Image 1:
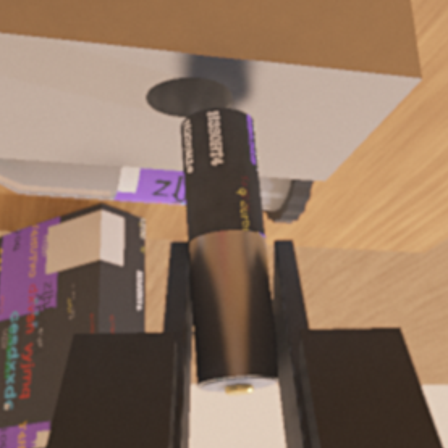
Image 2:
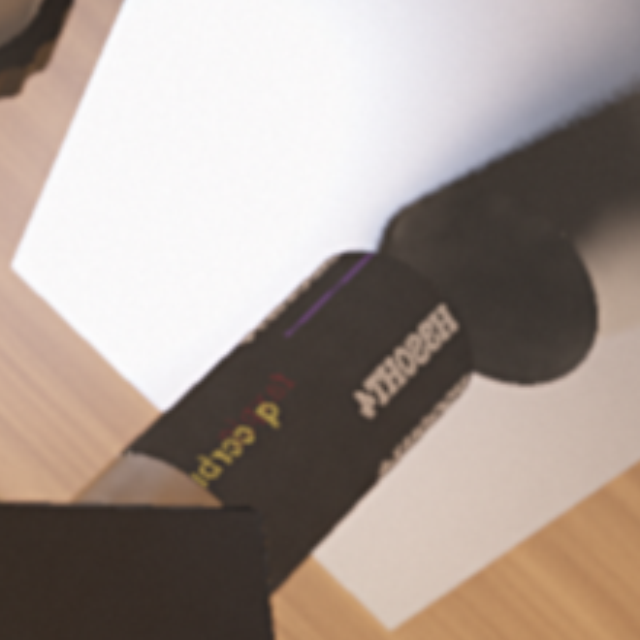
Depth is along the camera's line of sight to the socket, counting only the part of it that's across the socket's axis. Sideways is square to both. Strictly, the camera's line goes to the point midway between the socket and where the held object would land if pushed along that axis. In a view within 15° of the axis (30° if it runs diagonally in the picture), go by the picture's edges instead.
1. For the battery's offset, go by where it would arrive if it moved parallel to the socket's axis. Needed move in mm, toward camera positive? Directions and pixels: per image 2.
6.2 mm
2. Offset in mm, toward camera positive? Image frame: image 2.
-6.2 mm
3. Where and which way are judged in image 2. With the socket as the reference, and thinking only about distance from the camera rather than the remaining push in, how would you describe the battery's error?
Further from the camera than the target
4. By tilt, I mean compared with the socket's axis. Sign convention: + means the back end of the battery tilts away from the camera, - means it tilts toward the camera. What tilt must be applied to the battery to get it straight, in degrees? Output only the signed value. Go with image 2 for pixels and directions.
-3
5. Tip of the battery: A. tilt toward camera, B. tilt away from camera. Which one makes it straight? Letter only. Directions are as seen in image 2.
B
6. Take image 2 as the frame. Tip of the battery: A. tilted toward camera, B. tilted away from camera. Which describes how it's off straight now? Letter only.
A
